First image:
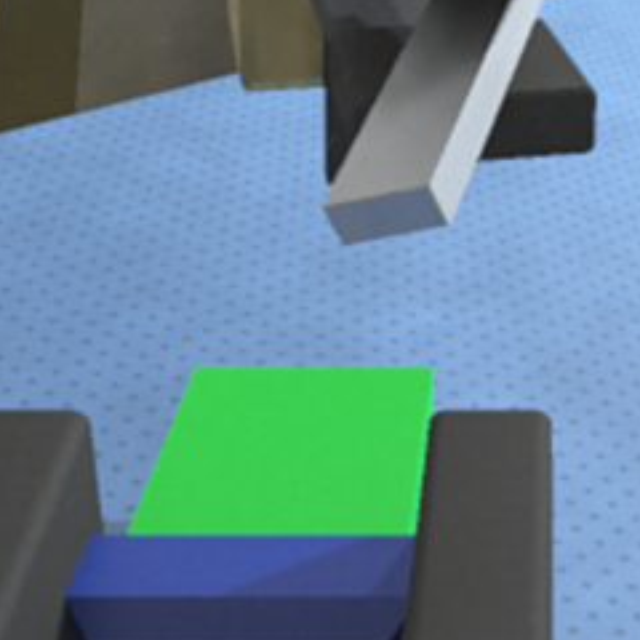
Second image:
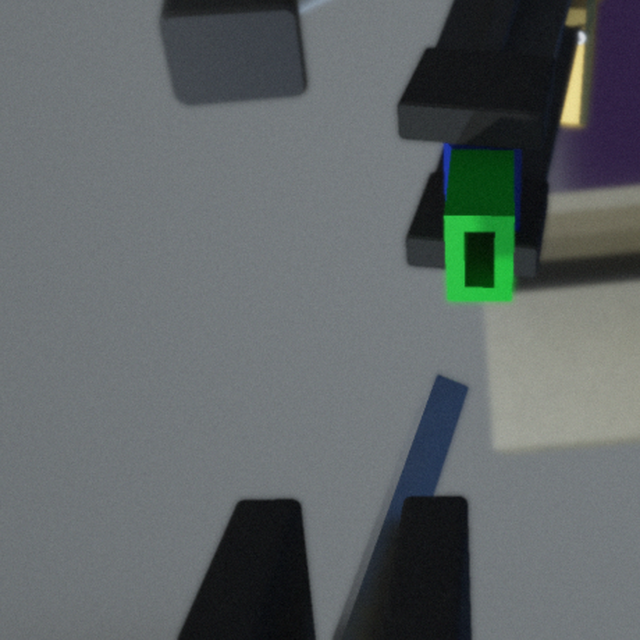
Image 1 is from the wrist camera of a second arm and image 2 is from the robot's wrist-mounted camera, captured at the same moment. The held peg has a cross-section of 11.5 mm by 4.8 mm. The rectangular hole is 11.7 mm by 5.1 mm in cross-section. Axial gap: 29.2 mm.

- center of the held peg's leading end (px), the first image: [384, 217]
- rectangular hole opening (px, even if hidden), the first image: [316, 433]
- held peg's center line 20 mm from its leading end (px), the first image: [441, 95]
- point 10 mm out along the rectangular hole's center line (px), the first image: [334, 366]
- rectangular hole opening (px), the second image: [479, 260]
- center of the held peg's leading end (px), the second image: [442, 397]
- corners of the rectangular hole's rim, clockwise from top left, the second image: [463, 231], [495, 231], [494, 287], [464, 287]
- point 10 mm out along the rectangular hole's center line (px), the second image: [477, 298]
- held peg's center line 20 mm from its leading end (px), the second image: [396, 530]
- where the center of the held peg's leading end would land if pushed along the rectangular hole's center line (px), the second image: [452, 270]
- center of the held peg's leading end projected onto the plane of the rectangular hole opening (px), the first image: [344, 381]
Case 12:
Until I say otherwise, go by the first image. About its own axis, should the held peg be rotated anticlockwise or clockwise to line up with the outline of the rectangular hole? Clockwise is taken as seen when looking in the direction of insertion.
anticlockwise
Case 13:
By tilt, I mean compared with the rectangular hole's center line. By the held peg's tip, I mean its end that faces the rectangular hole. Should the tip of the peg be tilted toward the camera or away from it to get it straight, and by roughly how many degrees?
Toward the camera, 16°
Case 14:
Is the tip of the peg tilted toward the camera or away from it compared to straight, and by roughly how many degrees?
Away from the camera, 16°
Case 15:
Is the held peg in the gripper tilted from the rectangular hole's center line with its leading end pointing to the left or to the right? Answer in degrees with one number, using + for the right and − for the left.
-8
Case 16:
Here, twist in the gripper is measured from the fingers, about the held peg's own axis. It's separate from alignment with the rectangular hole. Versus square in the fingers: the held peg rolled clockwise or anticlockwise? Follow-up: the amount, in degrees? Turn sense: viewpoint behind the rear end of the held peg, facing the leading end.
clockwise, 20 degrees
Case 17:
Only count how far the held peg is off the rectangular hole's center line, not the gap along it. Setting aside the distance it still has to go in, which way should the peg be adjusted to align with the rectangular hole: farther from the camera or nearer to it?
Farther
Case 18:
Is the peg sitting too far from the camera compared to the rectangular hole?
No
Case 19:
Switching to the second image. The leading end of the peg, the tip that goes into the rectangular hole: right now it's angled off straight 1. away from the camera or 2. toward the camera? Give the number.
2
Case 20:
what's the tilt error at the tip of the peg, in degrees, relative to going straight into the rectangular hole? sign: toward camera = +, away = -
+13°
